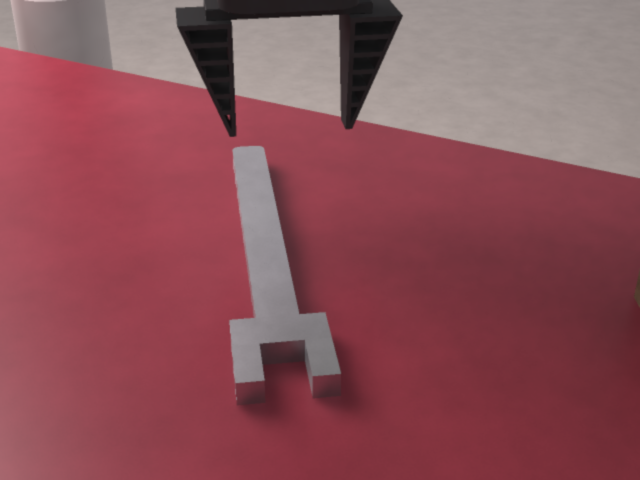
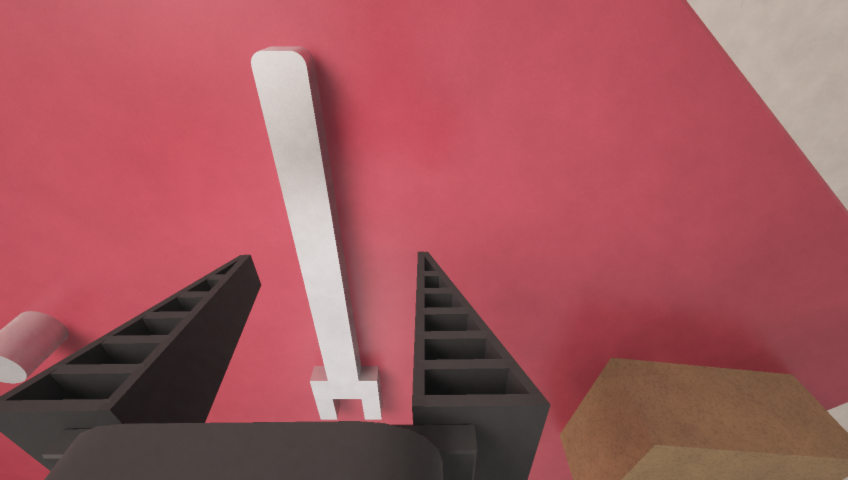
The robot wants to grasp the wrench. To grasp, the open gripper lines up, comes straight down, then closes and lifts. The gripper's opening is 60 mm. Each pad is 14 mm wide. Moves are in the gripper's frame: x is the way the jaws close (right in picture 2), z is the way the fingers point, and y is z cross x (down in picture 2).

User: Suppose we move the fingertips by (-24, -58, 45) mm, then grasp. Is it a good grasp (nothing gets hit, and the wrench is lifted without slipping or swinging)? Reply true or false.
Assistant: false

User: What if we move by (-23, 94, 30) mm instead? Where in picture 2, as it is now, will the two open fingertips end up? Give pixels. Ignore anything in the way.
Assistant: (280, 364) and (383, 362)

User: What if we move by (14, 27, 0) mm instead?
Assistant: (307, 320) and (453, 317)

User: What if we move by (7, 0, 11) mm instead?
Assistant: (282, 252) and (435, 250)

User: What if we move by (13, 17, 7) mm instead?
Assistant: (304, 291) and (450, 288)

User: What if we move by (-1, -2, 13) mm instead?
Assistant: (263, 245) and (415, 243)

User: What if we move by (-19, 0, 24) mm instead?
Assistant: (233, 234) and (374, 232)

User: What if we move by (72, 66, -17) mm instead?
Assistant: (450, 409) and (589, 408)
